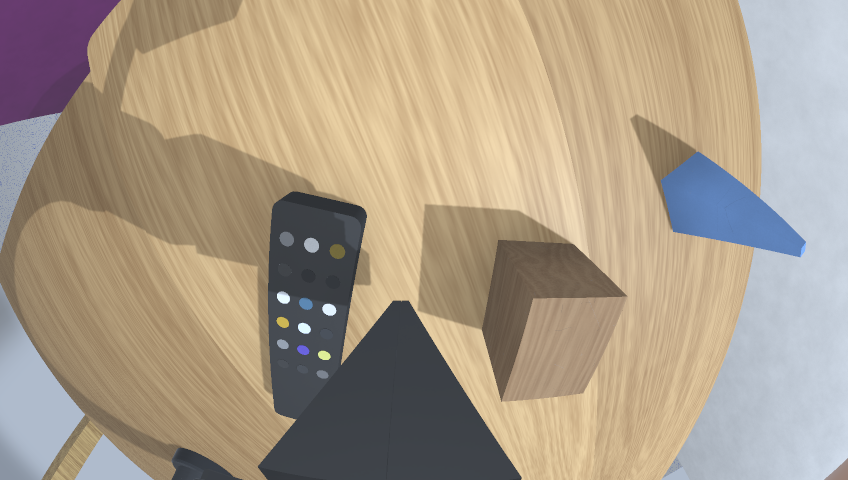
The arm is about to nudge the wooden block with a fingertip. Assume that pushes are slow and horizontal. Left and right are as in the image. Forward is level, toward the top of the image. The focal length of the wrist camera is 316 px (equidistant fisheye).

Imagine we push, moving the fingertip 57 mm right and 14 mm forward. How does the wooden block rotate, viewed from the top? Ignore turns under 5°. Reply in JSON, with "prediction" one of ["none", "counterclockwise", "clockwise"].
{"prediction": "clockwise"}
